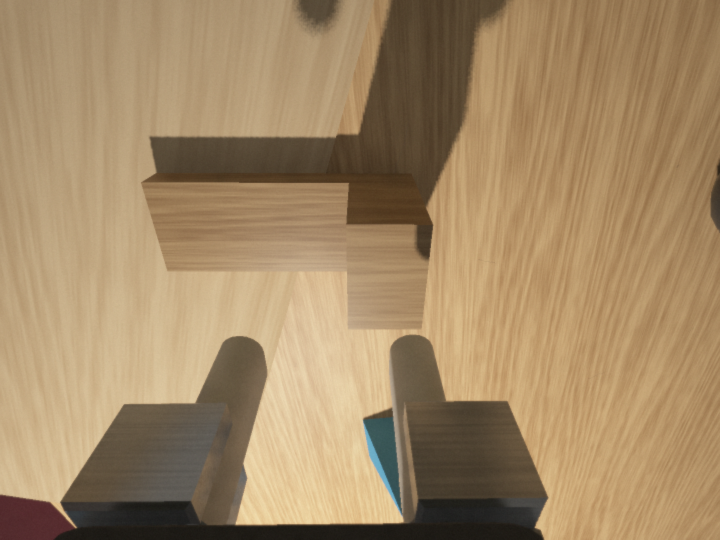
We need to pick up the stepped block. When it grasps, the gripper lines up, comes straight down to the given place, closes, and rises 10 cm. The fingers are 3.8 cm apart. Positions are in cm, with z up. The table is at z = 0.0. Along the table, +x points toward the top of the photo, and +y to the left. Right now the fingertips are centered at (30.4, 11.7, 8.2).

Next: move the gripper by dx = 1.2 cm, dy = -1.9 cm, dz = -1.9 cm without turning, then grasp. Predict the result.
The fingers miss it, and close on air.

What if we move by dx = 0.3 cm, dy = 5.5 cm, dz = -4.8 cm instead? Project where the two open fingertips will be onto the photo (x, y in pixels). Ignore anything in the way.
(158, 271) and (249, 270)

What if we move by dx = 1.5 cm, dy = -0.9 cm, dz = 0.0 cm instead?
(290, 320) and (420, 318)

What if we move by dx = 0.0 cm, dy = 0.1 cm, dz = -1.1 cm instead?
(270, 334) and (382, 333)

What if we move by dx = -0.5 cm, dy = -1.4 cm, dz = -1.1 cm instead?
(317, 346) and (428, 345)
